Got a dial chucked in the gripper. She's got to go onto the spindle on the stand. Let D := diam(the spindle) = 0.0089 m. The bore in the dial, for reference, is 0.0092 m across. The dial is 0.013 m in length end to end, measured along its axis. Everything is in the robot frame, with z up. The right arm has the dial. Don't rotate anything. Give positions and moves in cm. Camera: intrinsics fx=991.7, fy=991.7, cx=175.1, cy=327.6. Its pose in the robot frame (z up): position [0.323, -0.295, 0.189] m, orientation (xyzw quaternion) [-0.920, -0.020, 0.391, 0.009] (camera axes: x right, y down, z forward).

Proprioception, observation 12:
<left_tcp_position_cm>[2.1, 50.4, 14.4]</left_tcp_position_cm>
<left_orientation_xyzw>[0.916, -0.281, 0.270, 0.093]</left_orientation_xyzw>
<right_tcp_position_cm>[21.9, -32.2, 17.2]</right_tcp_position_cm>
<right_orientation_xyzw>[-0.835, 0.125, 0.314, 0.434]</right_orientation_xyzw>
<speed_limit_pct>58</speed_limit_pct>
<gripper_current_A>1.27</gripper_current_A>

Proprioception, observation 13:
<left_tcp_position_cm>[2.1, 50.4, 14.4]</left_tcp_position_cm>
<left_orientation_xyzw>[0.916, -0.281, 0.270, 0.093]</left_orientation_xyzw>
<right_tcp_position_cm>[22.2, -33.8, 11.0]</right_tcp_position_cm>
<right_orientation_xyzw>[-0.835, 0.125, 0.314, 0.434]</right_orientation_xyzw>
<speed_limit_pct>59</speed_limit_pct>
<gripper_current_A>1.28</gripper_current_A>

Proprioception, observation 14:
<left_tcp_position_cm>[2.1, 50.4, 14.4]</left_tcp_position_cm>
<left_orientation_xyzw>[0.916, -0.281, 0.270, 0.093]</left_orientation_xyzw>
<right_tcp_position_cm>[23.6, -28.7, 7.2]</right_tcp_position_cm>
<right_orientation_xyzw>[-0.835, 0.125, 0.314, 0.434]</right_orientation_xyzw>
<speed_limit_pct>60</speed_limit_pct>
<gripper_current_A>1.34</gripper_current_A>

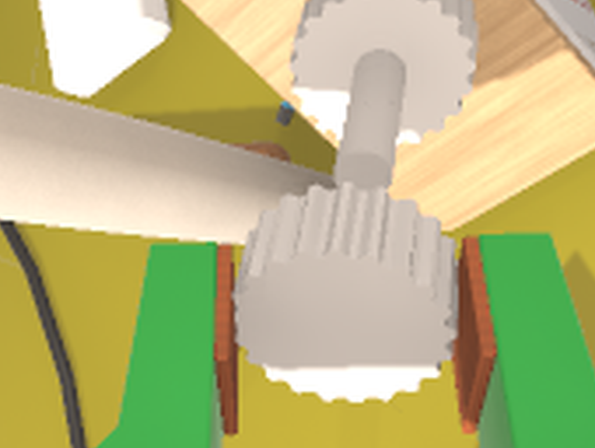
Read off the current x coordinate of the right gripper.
23.6
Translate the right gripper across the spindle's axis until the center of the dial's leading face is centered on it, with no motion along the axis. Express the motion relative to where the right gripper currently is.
[0.3, 0.5, 0.4]
